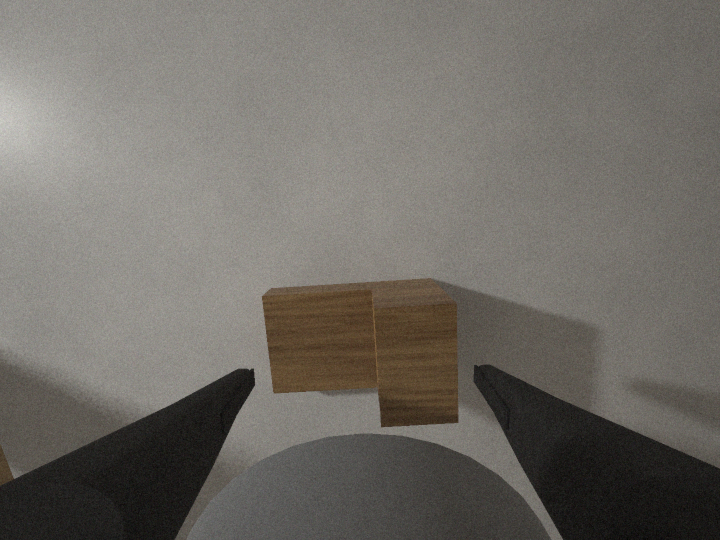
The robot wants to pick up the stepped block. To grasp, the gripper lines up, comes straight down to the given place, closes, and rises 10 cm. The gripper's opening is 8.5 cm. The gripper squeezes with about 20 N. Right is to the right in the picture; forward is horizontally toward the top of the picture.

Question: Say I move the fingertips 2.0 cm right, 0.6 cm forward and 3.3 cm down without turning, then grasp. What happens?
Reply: It's held firmly, and lifts cleanly.

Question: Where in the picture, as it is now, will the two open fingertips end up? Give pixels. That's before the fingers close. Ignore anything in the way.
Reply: [317, 330] and [493, 328]

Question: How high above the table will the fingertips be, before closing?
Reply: 2.2 cm

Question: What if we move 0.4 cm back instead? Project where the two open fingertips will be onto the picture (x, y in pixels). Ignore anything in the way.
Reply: [255, 387] and [472, 383]

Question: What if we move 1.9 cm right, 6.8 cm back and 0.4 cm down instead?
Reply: [310, 516] and [505, 513]

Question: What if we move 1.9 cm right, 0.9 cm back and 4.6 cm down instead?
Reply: [318, 350] and [479, 347]

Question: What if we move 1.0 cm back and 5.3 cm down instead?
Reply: [285, 346] and [440, 344]

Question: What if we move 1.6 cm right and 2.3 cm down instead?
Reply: [305, 352] and [491, 349]

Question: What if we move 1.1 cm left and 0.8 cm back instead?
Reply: [228, 394] and [444, 391]

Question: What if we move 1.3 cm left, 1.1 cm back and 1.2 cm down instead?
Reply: [234, 385] and [431, 382]
